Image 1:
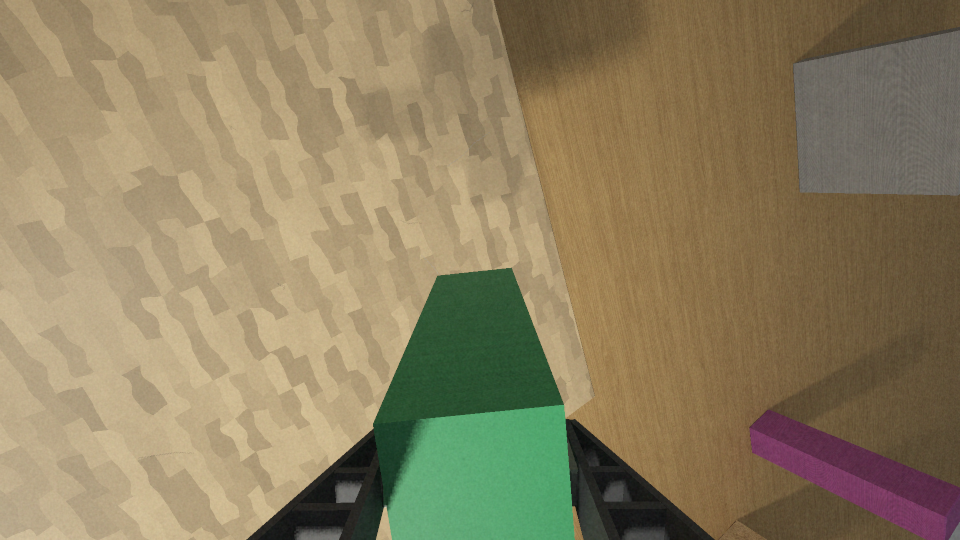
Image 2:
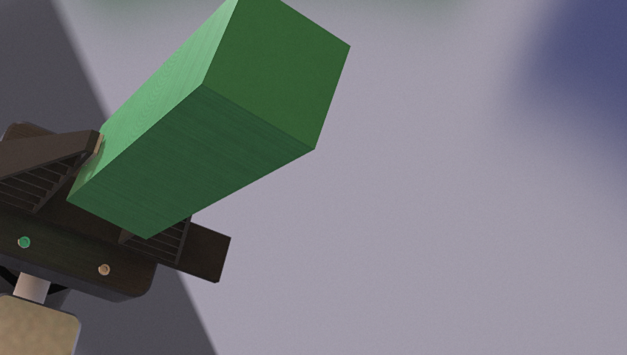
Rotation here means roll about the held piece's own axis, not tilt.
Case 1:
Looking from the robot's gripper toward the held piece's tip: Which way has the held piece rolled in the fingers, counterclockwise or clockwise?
Counterclockwise
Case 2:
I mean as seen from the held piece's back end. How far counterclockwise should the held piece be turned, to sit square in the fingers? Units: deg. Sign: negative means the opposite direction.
-6
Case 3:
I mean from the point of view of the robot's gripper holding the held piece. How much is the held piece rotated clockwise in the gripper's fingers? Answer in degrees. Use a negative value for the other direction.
-6
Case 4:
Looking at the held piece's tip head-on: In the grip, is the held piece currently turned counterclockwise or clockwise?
Clockwise
